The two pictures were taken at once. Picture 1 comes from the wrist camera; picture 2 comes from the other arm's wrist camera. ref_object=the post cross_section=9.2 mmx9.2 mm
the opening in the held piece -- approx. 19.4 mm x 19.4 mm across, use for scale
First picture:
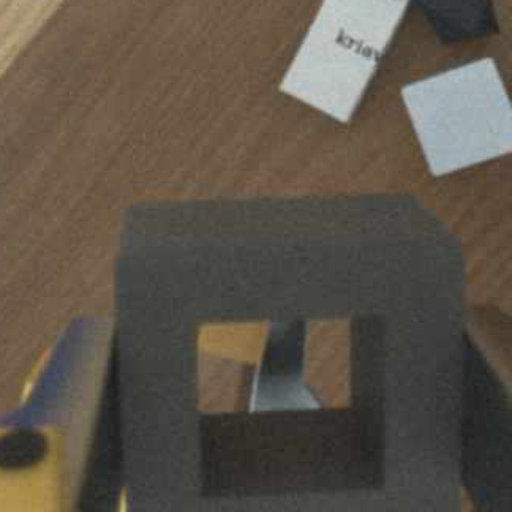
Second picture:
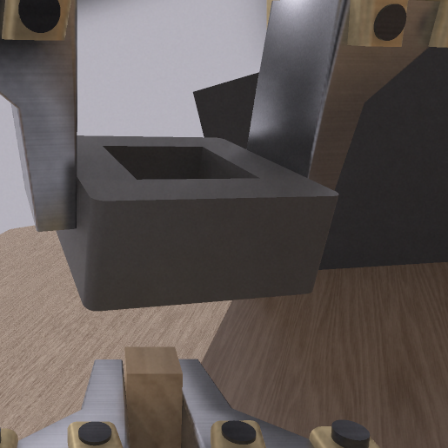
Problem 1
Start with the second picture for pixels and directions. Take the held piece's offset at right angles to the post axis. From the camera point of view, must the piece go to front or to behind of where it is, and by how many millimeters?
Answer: To front, 4.6 mm
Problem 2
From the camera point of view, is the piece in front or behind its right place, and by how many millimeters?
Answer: Behind, 4.6 mm
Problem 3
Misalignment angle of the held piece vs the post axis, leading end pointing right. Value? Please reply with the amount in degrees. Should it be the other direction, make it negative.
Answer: -6
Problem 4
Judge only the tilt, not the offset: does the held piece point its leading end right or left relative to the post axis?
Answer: Left
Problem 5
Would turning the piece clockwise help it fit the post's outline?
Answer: Yes.
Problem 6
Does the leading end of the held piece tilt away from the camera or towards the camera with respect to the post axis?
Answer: Away
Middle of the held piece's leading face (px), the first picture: x=271, y=337
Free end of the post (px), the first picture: x=236, y=327
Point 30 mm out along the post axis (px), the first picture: x=253, y=400
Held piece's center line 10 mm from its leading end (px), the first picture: x=284, y=379
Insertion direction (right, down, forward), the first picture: [0.00, 0.05, 1.00]
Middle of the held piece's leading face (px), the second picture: x=163, y=247
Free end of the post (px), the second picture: x=152, y=359
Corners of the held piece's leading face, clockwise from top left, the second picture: x=48, y=212, x=209, y=207, x=317, y=294, x=85, y=313
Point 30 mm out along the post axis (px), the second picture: x=153, y=188
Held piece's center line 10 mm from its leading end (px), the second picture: x=170, y=193
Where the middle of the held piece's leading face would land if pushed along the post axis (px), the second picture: x=161, y=347
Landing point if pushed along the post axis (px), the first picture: x=258, y=300
